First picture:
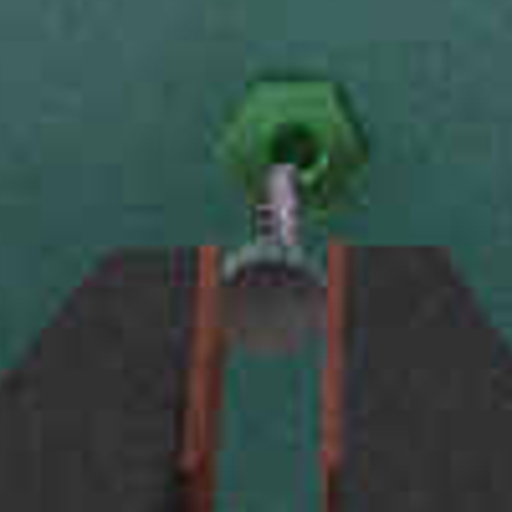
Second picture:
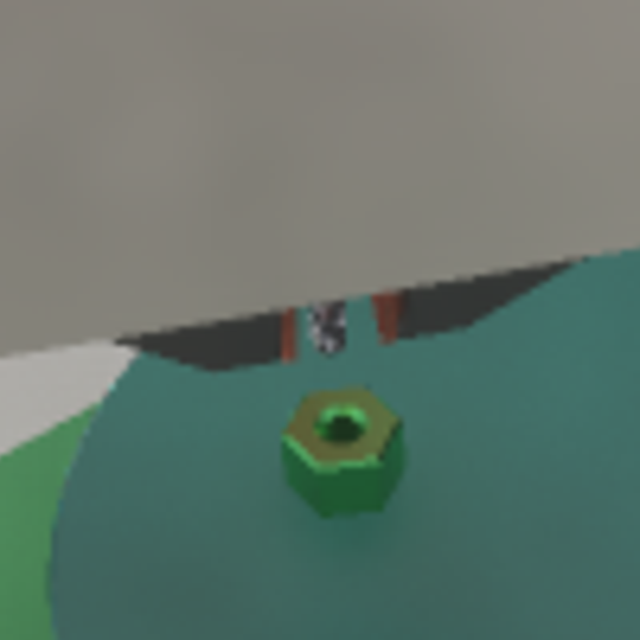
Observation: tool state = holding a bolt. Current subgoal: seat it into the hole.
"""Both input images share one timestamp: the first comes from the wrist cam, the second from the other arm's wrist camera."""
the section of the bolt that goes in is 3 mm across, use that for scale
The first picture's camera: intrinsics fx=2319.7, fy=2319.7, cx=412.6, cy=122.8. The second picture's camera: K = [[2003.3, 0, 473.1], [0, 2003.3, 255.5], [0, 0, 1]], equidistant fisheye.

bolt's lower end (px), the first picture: (283, 183)
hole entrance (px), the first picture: (295, 151)
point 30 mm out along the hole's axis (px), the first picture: (284, 230)
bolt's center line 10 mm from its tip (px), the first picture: (276, 252)
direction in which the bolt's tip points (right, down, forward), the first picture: [0.00, -0.43, 0.91]
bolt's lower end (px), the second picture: (329, 341)
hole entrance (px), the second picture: (341, 424)
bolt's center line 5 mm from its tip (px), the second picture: (327, 313)
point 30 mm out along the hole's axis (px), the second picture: (322, 169)
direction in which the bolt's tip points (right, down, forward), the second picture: [-0.03, 0.52, 0.85]
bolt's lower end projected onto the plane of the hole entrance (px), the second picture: (336, 428)
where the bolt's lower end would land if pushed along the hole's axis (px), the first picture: (287, 157)

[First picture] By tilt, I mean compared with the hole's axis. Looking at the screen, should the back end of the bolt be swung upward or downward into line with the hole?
upward

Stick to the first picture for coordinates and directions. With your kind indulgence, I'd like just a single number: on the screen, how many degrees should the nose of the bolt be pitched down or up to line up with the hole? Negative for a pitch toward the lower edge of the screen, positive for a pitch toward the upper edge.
-17°

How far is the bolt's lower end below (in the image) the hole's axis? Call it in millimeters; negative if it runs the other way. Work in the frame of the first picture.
0.4
